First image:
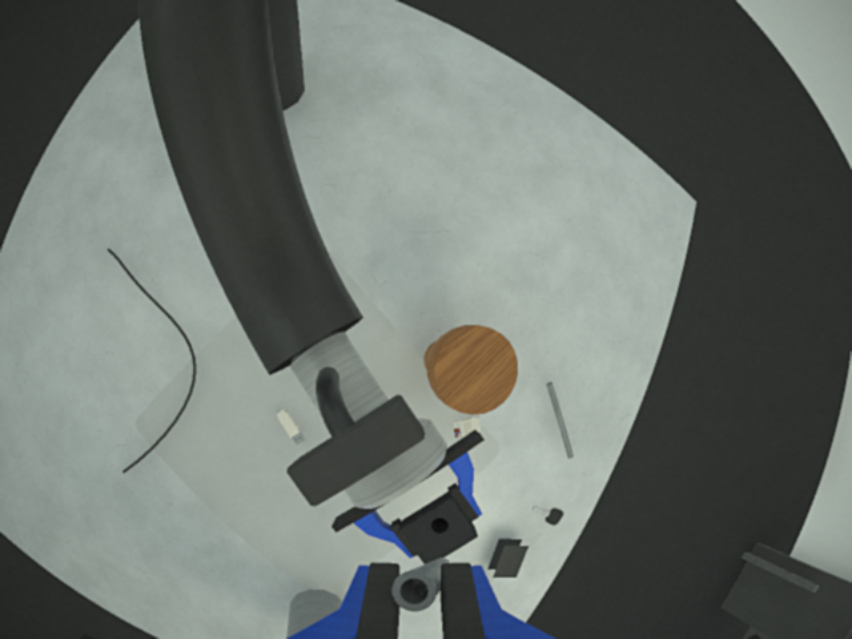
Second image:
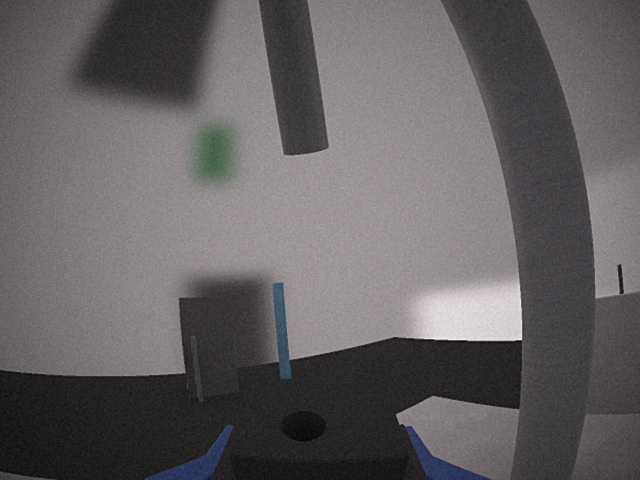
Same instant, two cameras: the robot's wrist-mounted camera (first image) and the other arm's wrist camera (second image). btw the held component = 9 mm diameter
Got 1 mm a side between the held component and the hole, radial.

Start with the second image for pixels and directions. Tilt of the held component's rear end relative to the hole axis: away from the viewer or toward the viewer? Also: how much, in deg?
Toward, 17 degrees
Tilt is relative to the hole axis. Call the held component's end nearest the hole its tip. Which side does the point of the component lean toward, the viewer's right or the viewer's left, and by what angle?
The viewer's right, 9°
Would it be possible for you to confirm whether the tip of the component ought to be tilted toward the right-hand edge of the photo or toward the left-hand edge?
It ought to be tilted toward the left-hand edge.
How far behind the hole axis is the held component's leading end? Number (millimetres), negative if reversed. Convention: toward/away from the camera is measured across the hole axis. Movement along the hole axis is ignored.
+4.0
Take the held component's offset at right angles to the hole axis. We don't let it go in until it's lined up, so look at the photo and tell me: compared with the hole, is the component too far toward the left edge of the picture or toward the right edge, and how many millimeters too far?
Toward the right edge, 1.4 mm
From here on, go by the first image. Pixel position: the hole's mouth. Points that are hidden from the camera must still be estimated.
[439, 525]
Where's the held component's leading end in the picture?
[442, 566]
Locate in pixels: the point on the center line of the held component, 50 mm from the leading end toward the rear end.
[435, 572]
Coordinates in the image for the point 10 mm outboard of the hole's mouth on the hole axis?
[439, 529]
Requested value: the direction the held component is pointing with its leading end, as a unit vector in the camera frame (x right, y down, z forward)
[0.09, 0.55, 0.83]
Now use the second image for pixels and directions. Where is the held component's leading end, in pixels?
[306, 150]
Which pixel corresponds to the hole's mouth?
[303, 425]
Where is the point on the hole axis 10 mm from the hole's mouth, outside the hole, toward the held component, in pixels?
[302, 395]
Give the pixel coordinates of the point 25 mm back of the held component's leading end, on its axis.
[287, 25]
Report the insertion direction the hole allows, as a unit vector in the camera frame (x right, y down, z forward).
[0.00, 0.99, 0.16]
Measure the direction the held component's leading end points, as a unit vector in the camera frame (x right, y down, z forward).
[0.14, 0.88, 0.45]
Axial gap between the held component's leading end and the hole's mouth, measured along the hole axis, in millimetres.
62.9 mm
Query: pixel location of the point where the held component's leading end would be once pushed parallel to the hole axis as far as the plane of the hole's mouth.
[308, 414]
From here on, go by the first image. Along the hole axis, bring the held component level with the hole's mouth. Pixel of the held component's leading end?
[441, 531]
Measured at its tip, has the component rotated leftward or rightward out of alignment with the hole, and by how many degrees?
Rightward, 3°
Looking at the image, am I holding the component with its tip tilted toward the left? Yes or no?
No
